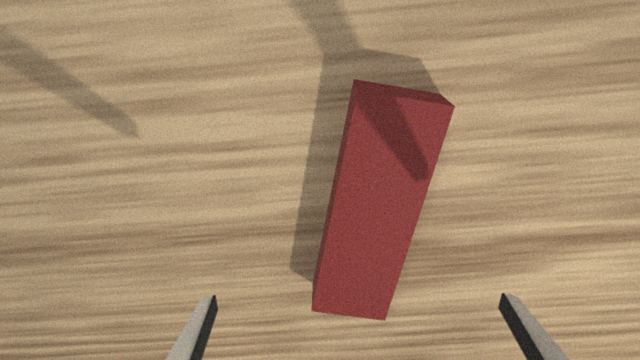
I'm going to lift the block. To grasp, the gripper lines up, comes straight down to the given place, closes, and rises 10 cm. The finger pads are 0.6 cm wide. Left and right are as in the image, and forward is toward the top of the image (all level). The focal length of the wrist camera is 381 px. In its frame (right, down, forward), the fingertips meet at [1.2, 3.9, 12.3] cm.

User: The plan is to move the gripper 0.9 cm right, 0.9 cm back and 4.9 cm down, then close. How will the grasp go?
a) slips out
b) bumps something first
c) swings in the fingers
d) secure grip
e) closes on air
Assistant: d
